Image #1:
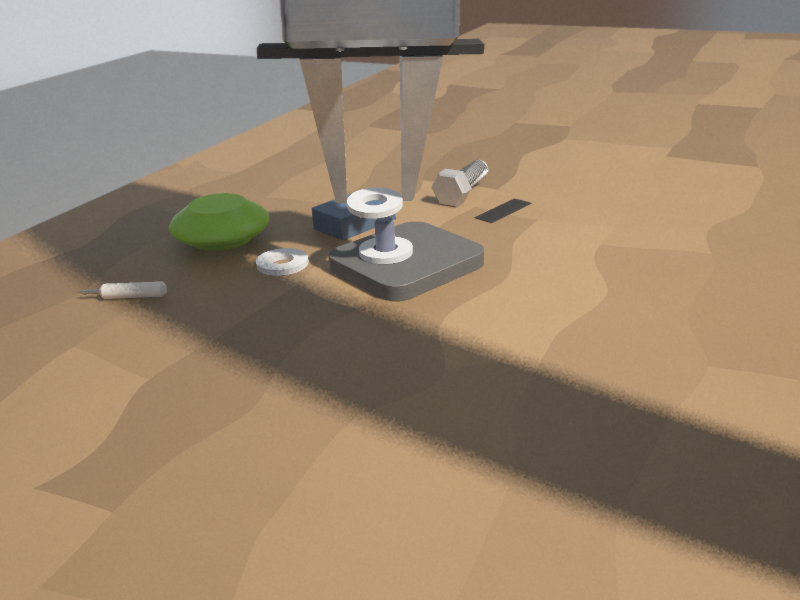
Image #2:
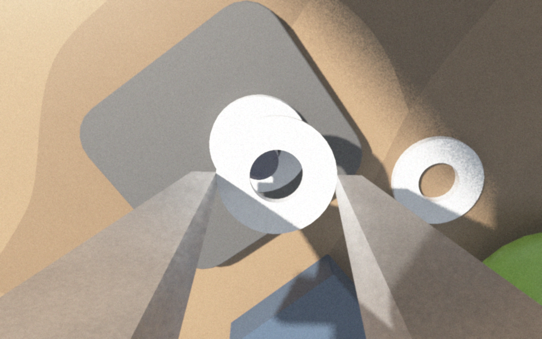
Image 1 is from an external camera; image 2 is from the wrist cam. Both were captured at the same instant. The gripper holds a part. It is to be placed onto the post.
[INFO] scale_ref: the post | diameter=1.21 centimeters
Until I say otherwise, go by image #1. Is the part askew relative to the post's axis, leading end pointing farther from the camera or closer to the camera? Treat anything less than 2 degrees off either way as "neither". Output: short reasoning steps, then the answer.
If it were straight, the part would be seen about 69° from end-on
It's seen about 63° from end-on
Its tail end leans 69 - 63 = 6° closer to the camera, so its leading end points farther from the camera
Answer: Farther

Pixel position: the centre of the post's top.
[384, 218]

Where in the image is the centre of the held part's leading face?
[375, 205]

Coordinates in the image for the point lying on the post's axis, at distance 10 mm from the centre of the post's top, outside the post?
[383, 203]

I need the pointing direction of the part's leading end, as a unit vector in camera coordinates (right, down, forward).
[0.04, 0.83, 0.56]

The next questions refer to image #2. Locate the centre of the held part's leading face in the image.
[276, 173]

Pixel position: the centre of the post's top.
[258, 163]

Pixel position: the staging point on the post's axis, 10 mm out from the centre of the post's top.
[258, 174]

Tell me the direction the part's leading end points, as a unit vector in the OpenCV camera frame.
[-0.02, -0.21, 0.98]

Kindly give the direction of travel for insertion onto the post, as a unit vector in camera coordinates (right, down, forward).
[-0.02, -0.32, 0.95]

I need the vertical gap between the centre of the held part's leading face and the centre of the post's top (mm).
8.7 mm

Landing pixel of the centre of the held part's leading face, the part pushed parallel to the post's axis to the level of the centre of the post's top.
[275, 164]

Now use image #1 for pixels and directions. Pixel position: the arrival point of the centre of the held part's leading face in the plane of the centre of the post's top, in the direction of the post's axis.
[375, 219]
